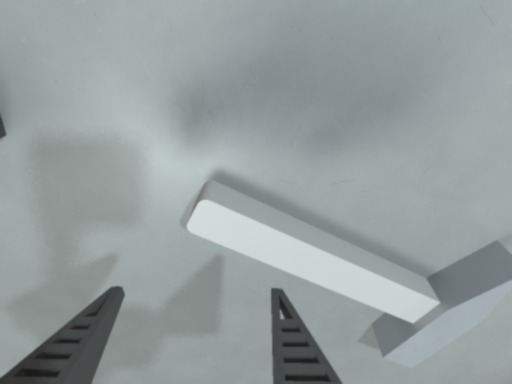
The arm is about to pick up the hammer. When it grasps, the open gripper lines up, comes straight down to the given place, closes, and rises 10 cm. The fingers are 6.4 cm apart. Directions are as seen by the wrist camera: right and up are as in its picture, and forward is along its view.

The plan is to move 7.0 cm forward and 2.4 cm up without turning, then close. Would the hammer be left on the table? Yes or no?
Yes
